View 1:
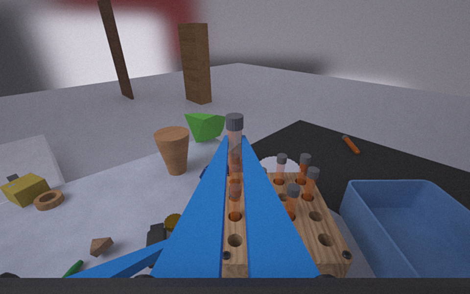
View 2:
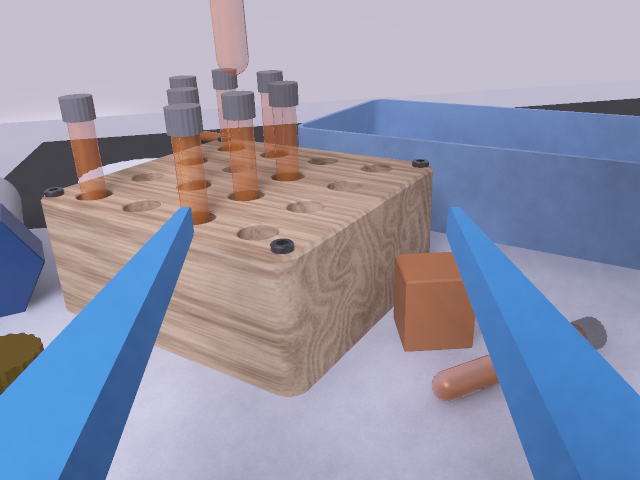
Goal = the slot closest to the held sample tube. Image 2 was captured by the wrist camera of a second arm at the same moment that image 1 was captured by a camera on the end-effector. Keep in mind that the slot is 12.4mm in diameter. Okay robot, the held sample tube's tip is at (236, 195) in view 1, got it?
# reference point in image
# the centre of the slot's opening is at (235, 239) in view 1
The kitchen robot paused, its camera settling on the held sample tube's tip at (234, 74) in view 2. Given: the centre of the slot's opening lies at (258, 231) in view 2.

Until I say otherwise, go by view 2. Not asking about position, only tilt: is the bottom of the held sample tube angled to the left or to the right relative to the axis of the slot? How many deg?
1 degree right
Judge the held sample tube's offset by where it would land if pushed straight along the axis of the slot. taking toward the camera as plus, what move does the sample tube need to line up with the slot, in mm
+3.2 mm
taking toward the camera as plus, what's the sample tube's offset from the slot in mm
-3.2 mm
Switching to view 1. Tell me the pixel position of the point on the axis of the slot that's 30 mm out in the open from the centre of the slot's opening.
(235, 213)
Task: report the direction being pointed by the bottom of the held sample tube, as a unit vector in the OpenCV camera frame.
[0.02, 0.87, 0.49]
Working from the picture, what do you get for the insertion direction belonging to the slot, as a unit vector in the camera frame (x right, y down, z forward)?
[0.00, 0.87, 0.50]
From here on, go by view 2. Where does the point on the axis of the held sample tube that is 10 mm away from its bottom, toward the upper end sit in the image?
(230, 35)
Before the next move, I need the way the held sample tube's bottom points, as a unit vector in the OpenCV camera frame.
[0.05, 0.91, 0.40]
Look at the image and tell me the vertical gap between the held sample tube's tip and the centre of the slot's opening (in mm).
44.0
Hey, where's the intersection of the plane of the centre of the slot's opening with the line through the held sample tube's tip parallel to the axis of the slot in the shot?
(248, 228)
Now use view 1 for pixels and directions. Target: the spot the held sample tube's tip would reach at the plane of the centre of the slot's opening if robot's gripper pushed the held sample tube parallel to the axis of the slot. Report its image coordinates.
(236, 235)
